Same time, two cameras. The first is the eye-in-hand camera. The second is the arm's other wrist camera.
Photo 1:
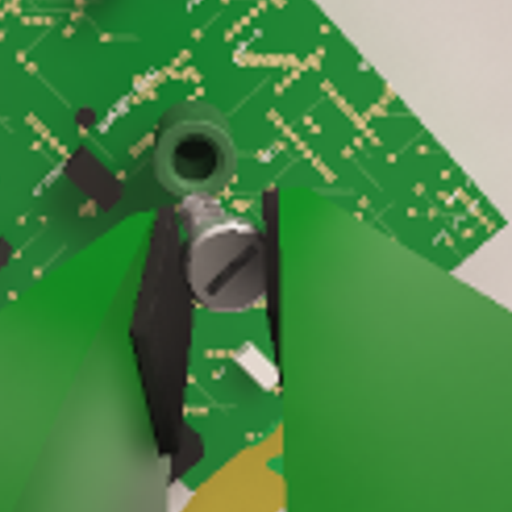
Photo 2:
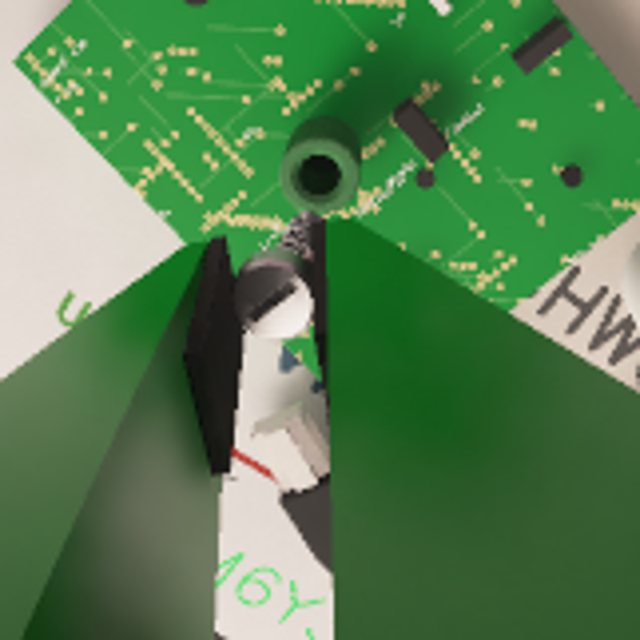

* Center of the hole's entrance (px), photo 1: (194, 161)
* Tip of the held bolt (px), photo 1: (199, 212)
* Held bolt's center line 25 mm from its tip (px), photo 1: (228, 266)
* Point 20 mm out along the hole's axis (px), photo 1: (198, 196)
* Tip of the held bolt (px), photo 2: (309, 229)
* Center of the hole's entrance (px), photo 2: (319, 177)
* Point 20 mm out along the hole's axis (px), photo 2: (312, 213)
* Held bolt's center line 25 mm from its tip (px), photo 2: (274, 297)
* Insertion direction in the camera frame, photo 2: [0.01, -0.39, 0.92]
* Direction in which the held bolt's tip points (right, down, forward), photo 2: [0.13, -0.41, 0.90]
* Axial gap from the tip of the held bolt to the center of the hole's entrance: 0.0275 m
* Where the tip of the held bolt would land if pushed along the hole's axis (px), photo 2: (319, 176)
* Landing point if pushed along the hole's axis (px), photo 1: (194, 162)

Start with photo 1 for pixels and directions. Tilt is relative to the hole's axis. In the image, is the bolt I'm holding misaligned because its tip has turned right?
No

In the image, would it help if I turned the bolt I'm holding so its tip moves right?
Yes

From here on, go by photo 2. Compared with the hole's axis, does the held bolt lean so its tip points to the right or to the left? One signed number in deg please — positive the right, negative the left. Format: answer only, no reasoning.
6
